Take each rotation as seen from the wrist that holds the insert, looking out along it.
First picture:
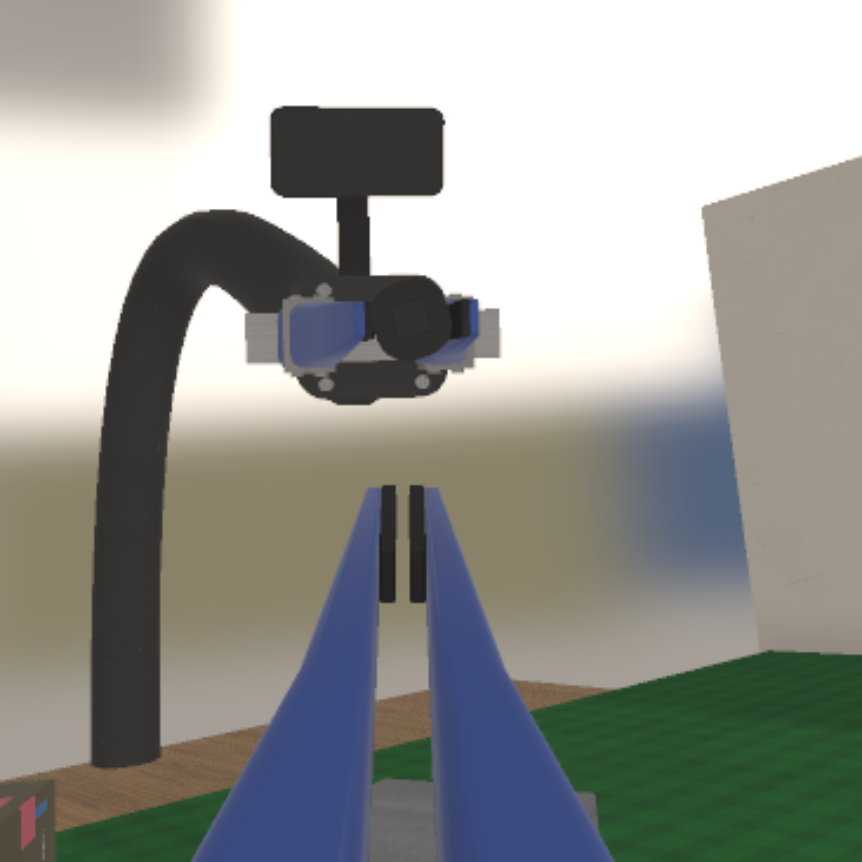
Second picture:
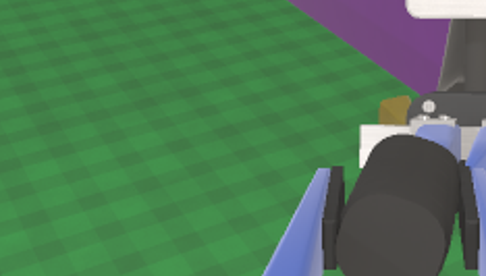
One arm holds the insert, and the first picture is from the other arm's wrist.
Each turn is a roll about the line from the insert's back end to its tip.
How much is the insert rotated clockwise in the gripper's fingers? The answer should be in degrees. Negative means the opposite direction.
17.6

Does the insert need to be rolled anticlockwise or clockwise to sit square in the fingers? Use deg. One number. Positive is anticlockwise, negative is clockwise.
17.6
